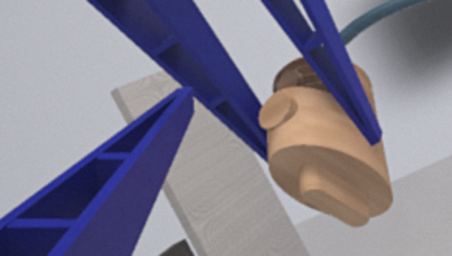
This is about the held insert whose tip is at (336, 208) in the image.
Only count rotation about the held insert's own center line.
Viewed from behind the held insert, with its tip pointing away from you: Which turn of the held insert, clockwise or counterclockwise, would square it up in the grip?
counterclockwise
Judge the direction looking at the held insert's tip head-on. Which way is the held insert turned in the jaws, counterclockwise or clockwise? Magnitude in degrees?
counterclockwise, 3°
